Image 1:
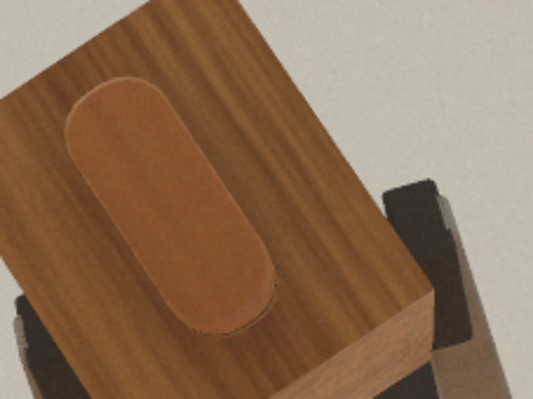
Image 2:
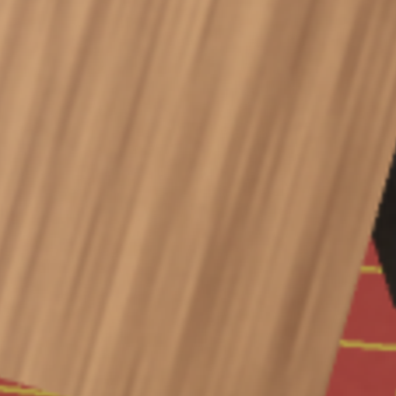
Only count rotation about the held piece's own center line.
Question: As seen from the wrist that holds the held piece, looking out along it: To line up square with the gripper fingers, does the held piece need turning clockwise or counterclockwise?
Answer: Counterclockwise
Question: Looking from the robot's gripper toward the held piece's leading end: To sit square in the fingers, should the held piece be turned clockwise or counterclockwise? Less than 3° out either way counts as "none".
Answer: Counterclockwise
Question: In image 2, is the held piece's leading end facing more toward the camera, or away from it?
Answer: Away
